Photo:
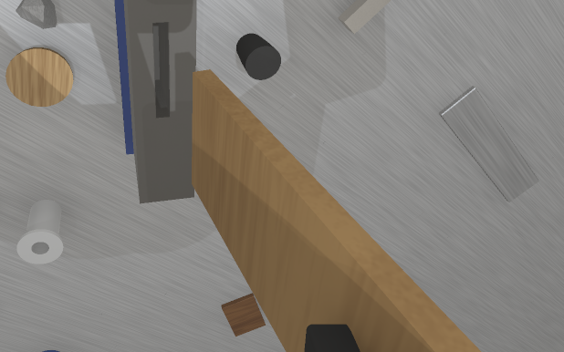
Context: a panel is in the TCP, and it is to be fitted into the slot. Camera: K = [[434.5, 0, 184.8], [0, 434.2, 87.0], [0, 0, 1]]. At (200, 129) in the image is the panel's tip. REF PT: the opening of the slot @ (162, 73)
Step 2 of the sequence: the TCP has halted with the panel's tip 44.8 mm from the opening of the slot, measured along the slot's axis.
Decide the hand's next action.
Swing the panel's rear end 9 degrees left and 3 degrees towards the camera, pivoting on its tip. Move the panel 7 mm left and 2 mm towards the camera. Then guide it straight in.

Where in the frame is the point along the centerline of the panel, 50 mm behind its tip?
(279, 241)

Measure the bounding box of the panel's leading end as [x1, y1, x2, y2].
[191, 69, 210, 183]

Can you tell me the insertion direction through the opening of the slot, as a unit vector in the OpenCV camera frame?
[-0.17, -0.45, 0.88]

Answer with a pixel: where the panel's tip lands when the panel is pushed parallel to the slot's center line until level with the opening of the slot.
(178, 72)

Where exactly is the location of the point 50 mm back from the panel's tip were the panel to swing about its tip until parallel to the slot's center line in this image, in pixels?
(244, 248)
